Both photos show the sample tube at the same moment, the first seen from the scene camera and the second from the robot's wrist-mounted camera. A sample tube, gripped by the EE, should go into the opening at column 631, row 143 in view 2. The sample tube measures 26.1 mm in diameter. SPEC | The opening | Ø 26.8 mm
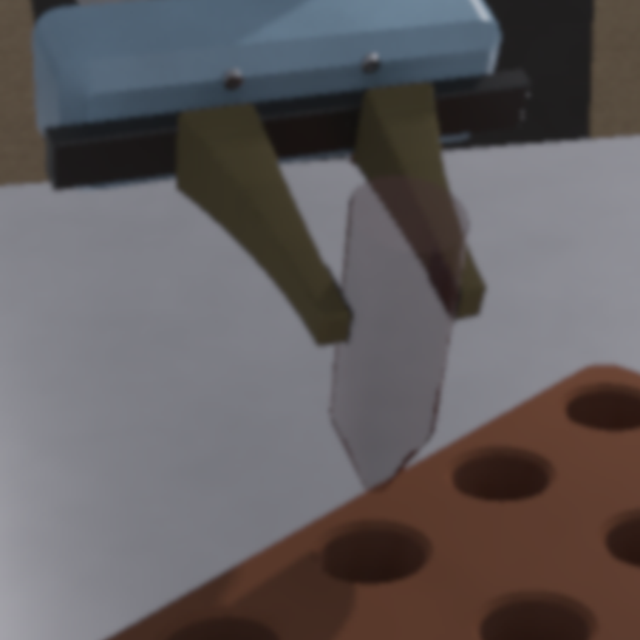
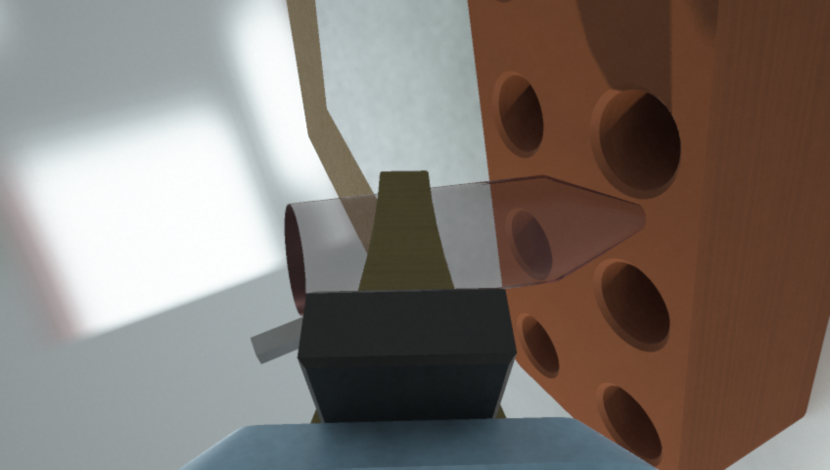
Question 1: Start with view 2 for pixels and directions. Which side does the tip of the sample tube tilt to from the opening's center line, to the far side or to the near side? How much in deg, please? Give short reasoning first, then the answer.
If it were straight, the sample tube would be seen about 49° from end-on
It's seen about 60° from end-on
Its rear end leans 60 - 49 = 11° to the far side, so its tip points to the near side
=> near side, 11 deg

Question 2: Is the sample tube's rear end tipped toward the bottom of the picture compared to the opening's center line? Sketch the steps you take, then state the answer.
Tip at x=638, y=217
50 mm back along its center line: x=439, y=242
If it were straight, that would be at x=463, y=291
The difference has a component of 53.6 px toward the top of the picture
At about 4.41 px/mm, that's 53.6 / 4.41 = 12.2 mm
Its rear end leans asin(12.2 / 50) = 14° that way, so its tip points toward the bottom of the picture
=> no

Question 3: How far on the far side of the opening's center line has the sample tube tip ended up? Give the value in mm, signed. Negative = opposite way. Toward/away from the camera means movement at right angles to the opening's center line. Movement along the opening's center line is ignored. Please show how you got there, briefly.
View 2: tip at x=638, y=217, opening at x=631, y=143
View 1: tip at x=374, y=483, opening at x=372, y=551
Let g be the gap along the axis, d the offset away from view 2's camera, and s the offset downward in view 2
s ≈ 18.1 mm
In view 2 it looks 3.8 mm out along the axis: 0.74 g + 0.67 d - 0.06 s = 3.8
In view 1 it looks 1.5 mm across the axis (right is positive): 0.98 d + 0.21 s = 1.5
Solving: g = 8.7 mm, d = -2.3 mm
=> -2.3

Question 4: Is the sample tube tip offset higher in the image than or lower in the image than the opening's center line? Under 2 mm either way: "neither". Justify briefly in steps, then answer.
Tip at x=638, y=217, opening at x=631, y=143
Gap along the axis ≈ 8.9 mm
Pushed straight in, it lands at x=665, y=205
Its miss has a component of 70.8 px toward the bottom of the picture
Scale that way ≈ 3.92 px/mm
Offset = 70.8 / 3.92 = 18.1 mm
=> lower

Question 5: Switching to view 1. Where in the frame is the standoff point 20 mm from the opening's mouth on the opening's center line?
x=368, y=481

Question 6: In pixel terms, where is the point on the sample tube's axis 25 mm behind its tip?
x=383, y=411

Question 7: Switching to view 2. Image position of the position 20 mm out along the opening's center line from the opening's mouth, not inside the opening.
x=569, y=165

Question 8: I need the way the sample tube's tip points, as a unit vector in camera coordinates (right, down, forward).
[0.99, -0.12, 0.09]

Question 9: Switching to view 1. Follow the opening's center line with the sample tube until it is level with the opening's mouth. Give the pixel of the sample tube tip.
x=376, y=513
